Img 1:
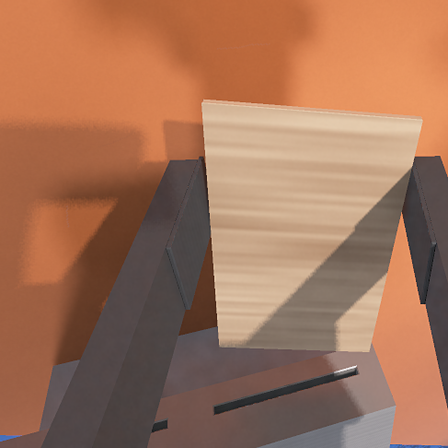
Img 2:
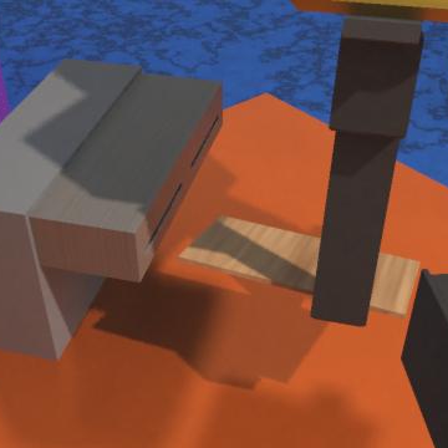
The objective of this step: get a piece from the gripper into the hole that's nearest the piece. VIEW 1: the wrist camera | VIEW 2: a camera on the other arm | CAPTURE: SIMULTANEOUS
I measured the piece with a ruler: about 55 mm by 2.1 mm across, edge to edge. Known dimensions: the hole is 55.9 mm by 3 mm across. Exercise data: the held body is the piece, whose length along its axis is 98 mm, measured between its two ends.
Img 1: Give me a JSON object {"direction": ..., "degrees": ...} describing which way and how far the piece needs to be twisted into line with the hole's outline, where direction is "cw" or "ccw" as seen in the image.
{"direction": "ccw", "degrees": 14.6}
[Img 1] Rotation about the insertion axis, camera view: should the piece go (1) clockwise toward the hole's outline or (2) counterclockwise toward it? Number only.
2
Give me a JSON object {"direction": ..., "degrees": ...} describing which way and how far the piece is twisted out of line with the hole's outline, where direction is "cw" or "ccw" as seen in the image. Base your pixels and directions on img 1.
{"direction": "cw", "degrees": 14.6}
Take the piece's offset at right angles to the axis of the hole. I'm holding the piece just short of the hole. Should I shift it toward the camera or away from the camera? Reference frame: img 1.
I should shift it toward the camera.
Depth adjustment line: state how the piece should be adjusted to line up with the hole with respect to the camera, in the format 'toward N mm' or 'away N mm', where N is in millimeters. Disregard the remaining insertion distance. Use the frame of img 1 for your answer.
toward 5 mm
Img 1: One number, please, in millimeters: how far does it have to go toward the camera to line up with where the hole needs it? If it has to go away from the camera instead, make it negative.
+5 mm
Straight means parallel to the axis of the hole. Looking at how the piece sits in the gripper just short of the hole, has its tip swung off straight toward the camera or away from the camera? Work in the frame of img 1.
Its tip has swung 1.5° toward the camera.
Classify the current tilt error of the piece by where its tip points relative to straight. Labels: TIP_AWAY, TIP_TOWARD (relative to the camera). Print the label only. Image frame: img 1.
TIP_TOWARD
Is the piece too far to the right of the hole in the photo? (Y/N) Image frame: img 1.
Y
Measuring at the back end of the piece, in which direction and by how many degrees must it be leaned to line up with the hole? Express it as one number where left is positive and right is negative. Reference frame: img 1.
+6.1°
